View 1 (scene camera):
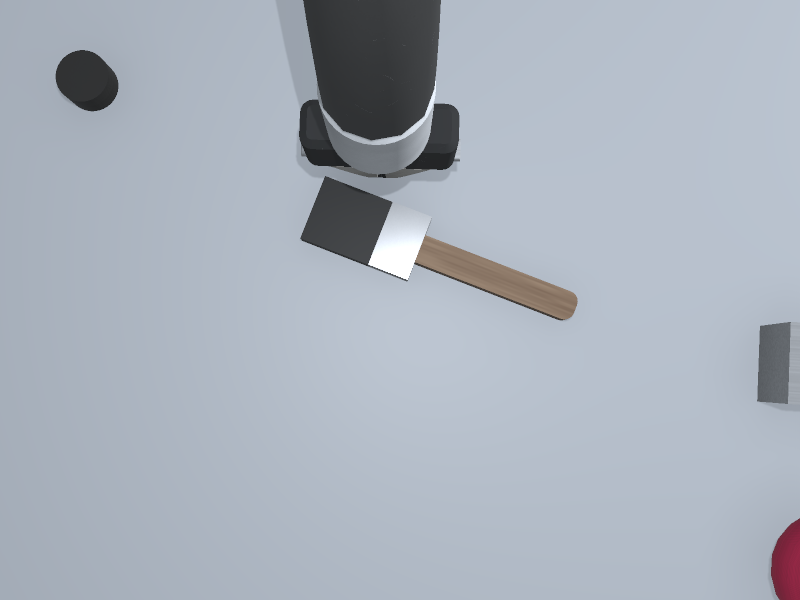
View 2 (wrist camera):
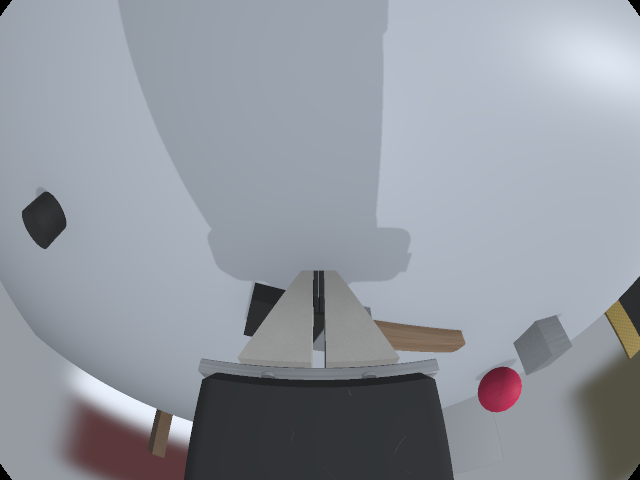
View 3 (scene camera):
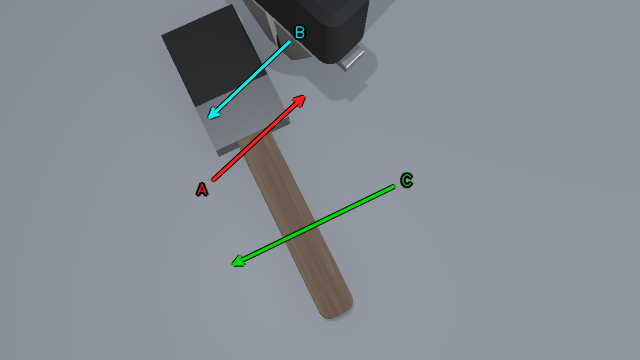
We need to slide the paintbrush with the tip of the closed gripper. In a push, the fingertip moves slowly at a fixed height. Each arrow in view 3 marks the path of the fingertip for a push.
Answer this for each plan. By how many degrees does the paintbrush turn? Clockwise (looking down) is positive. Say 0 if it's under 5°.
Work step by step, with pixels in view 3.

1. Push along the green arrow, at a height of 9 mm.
Center of mass: [253, 137]
Path: [393, 186] to [234, 263]
Looking along the push, its line passes 56 mm left of the center of mass.
Pushing on the left turns it clockwise.
Answer: 32
